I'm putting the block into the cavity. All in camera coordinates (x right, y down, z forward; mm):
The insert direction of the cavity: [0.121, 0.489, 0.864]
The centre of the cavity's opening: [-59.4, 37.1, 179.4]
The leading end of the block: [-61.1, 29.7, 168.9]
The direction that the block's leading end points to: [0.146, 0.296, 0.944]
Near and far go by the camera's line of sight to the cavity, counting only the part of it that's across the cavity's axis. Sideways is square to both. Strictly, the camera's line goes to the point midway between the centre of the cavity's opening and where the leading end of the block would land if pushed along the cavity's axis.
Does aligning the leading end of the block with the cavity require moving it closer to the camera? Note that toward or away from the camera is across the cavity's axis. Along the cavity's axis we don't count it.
yes
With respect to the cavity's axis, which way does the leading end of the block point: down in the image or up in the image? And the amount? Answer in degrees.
11° up
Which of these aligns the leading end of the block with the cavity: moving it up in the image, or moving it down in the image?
down
